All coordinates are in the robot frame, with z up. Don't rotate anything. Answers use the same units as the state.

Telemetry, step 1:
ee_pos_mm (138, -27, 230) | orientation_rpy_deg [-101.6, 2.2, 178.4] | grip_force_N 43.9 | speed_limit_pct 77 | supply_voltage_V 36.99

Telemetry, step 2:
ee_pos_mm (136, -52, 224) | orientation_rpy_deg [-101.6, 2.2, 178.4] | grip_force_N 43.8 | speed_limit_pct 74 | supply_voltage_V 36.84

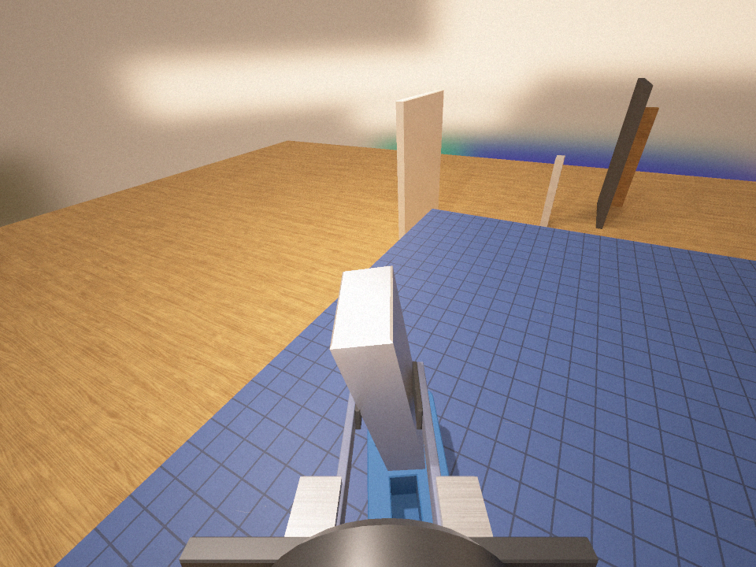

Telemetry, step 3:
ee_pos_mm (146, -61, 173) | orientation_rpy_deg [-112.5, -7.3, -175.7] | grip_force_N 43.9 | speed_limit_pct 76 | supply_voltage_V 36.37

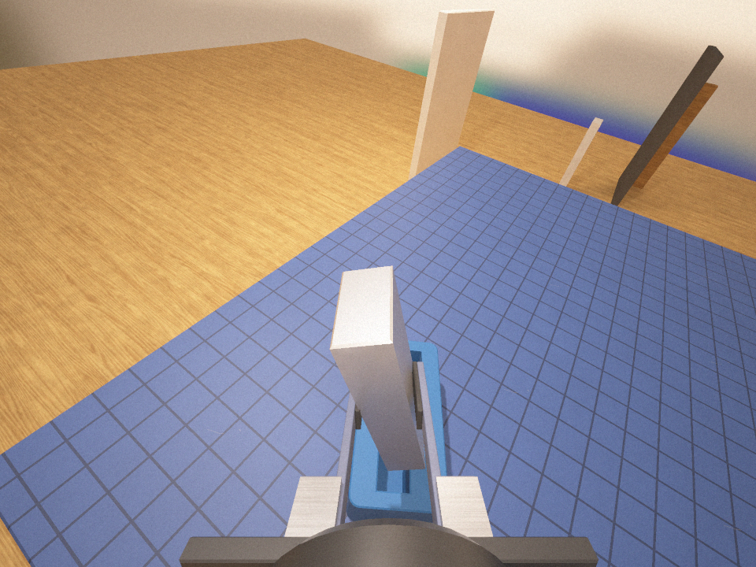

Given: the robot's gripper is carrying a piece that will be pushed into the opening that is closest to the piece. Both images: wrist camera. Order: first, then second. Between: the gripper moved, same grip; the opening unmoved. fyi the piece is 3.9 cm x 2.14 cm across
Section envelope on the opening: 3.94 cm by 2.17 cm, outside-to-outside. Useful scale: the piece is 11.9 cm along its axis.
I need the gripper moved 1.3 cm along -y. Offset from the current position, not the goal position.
(0, -13, 0)
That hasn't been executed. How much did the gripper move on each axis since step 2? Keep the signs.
(10, -9, -51)
